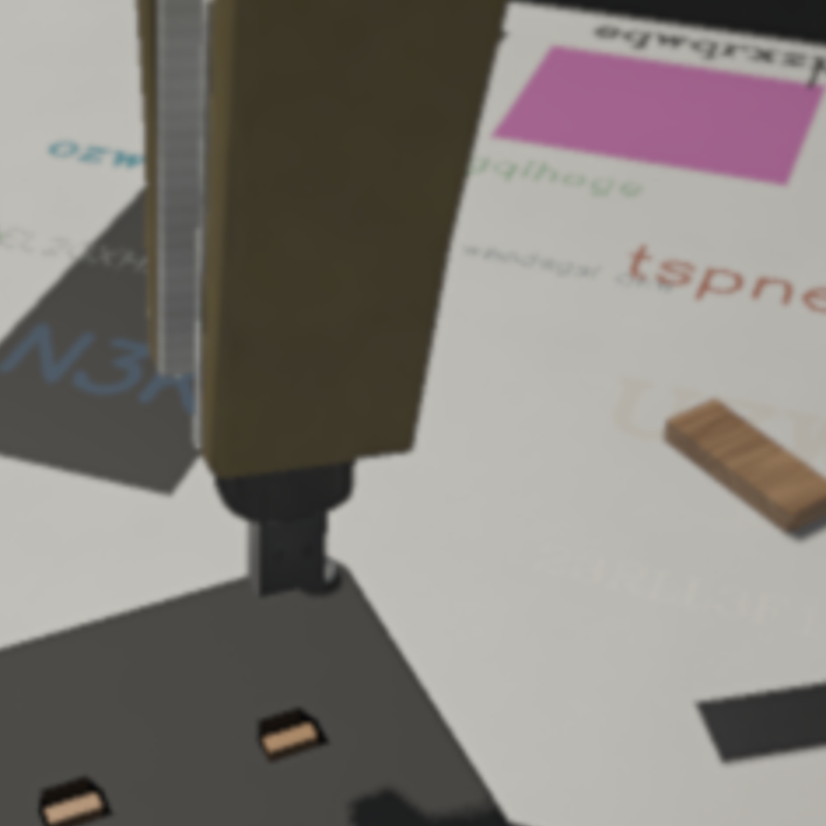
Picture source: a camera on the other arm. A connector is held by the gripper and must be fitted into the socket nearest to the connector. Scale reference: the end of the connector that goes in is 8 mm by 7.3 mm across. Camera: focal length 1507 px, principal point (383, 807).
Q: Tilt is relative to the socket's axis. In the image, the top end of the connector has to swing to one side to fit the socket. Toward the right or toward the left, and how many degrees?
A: Toward the left, 4.7°

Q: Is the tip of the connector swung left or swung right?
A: It's swung left.

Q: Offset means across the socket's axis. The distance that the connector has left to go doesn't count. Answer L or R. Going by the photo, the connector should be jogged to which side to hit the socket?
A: L

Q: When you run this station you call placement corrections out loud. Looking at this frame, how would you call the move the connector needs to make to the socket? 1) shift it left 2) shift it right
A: 1
